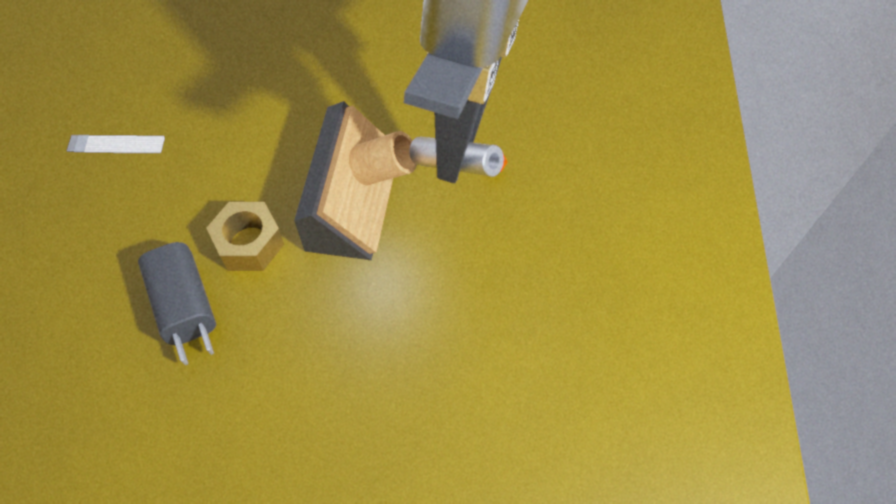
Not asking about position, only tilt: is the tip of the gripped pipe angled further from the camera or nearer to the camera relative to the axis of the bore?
Further

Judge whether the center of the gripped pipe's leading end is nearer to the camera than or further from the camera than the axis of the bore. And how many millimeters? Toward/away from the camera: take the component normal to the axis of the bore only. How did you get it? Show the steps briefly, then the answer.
Tip at [419, 151], bore at [404, 152]
Gap along the axis ≈ 4.3 mm
Pushed straight in, it lands at [413, 153]
Its miss has a component of 7.8 px further from the camera
Scale that way ≈ 1.11 px/mm
Offset = 7.8 / 1.11 = 7.0 mm
=> Further, 7.0 mm

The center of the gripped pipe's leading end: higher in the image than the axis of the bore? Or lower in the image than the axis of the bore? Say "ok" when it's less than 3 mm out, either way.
ok

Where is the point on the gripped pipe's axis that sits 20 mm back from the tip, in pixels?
[448, 154]

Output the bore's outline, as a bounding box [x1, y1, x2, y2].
[393, 134, 415, 169]

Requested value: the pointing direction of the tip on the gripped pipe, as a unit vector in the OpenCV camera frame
[-0.73, -0.18, 0.66]

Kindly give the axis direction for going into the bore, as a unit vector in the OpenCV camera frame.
[-0.81, 0.17, 0.56]

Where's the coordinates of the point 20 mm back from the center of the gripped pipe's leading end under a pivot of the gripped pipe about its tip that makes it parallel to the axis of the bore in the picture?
[451, 141]
